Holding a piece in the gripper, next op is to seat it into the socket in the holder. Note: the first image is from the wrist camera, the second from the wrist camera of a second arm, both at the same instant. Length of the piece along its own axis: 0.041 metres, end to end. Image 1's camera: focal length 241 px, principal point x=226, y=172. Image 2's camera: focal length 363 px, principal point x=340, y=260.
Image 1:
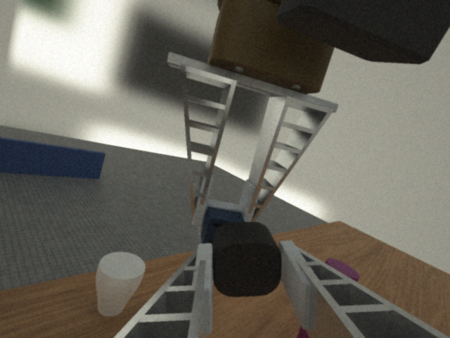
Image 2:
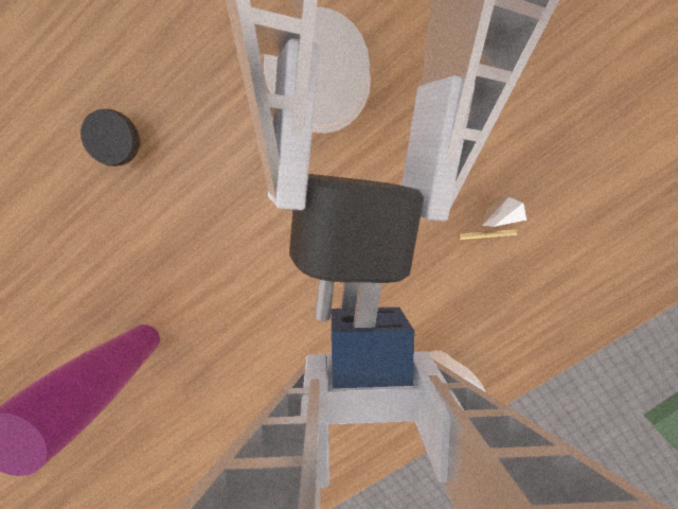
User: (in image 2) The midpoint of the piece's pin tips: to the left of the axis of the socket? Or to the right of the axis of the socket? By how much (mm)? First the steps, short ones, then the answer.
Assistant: Leading end at x=340, y=318, socket at x=369, y=318
Gap along the axis ≈ 1.7 mm
Pushed straight in, it lands at x=340, y=323
Its miss has a component of 28.2 px to the left
Scale that way ≈ 3.23 px/mm
Offset = 28.2 / 3.23 = 8.7 mm
Answer: 8.7 mm left
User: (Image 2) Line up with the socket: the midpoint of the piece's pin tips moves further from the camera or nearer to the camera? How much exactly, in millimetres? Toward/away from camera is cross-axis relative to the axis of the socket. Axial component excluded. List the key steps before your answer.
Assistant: Image 2: leading end at x=340, y=318, socket at x=369, y=318
Image 1: leading end at x=239, y=234, socket at x=223, y=235
Let g be the gap along the axis, d the offset away from image 2's camera, and s the offset to the right in image 2
s ≈ -8.7 mm
In image 2 it looks -0.1 mm out along the axis: 0.94 g + 0.35 d + 0.01 s = -0.1
In image 1 it looks 9.8 mm across the axis (right is positive): -0.53 d - 0.85 s = 9.8
Solving: g = 1.7 mm, d = -4.5 mm
Answer: 4.5 mm further
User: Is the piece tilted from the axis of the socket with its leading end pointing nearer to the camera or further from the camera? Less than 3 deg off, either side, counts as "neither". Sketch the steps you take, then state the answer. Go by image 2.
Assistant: If it were straight, the piece would be seen about 70° from end-on
It's seen about 66° from end-on
Its tail end leans 70 - 66 = 4° nearer to the camera, so its leading end points further from the camera
Answer: further
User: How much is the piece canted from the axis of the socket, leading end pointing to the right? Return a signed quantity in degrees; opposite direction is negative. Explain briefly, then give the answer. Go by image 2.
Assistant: Leading end at x=340, y=318
30 mm back along its center line: x=353, y=220
If it were straight, that would be at x=339, y=219
The difference has a component of 14.4 px to the right
At about 3.52 px/mm, that's 14.4 / 3.52 = 4.1 mm
Its tail end leans asin(4.1 / 30) = 8° that way, so its leading end points to the left
Answer: -8
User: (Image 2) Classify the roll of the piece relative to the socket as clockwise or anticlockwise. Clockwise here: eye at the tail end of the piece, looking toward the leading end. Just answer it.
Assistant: anticlockwise
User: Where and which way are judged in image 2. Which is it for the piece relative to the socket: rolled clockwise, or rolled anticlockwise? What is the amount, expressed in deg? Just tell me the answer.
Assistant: 15 deg anticlockwise
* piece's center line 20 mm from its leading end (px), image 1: x=242, y=249
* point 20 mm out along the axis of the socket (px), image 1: x=228, y=254
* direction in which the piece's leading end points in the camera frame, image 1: [-0.04, -0.17, 0.99]
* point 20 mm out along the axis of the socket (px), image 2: x=369, y=256
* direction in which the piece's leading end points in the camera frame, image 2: [-0.12, 0.96, 0.26]
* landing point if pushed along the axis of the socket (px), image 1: x=238, y=232
